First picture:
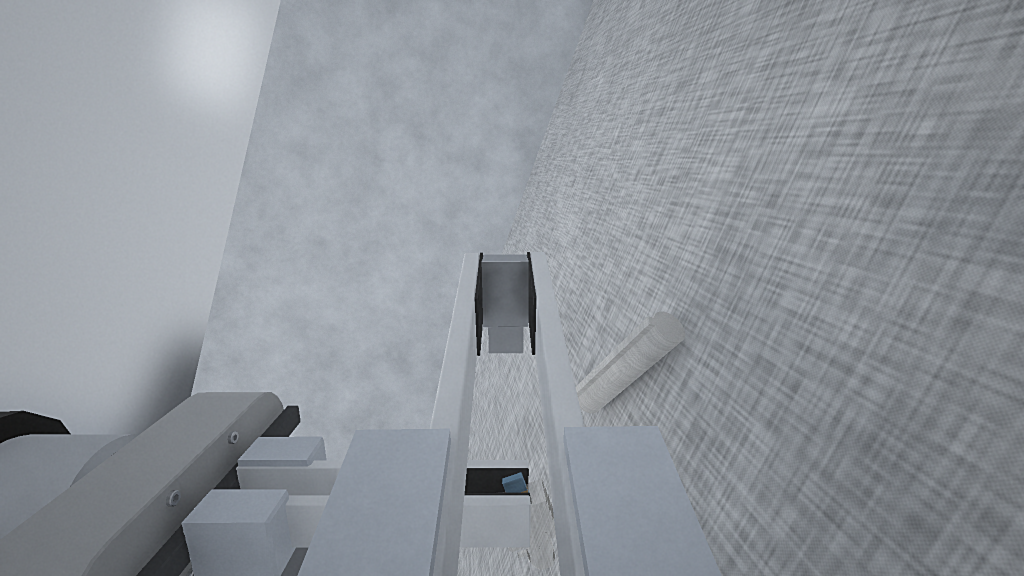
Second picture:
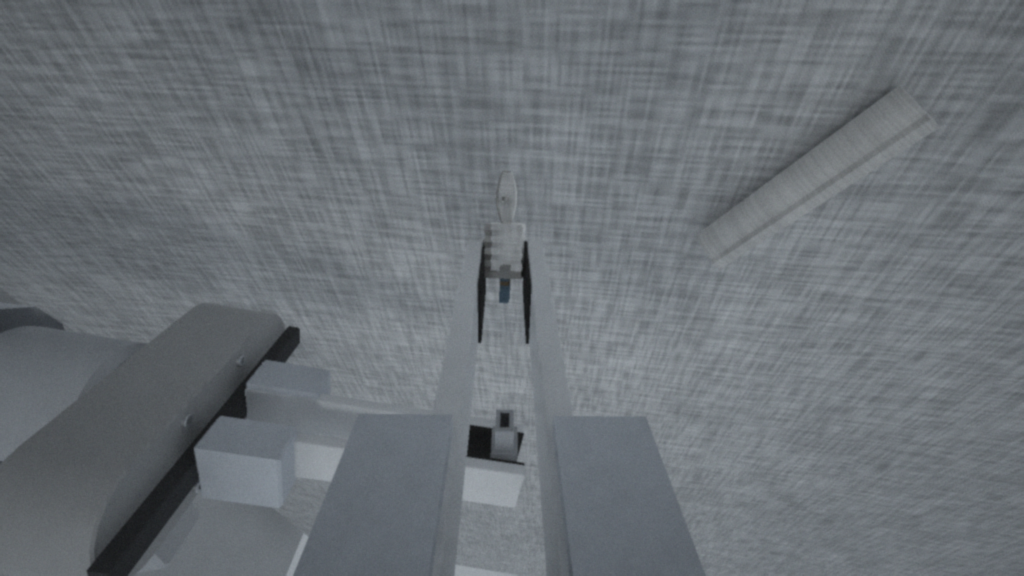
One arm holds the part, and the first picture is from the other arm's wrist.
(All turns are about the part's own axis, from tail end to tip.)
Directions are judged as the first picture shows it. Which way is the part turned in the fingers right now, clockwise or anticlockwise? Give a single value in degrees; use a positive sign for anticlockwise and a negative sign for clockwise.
5
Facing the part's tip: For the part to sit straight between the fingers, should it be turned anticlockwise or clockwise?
clockwise
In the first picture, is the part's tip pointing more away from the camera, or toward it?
toward
